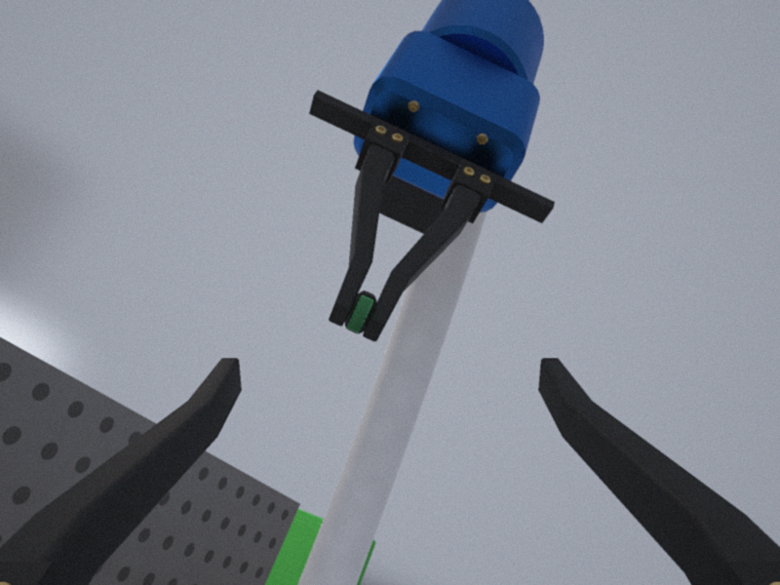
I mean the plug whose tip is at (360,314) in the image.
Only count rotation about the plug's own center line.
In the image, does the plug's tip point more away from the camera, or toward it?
toward
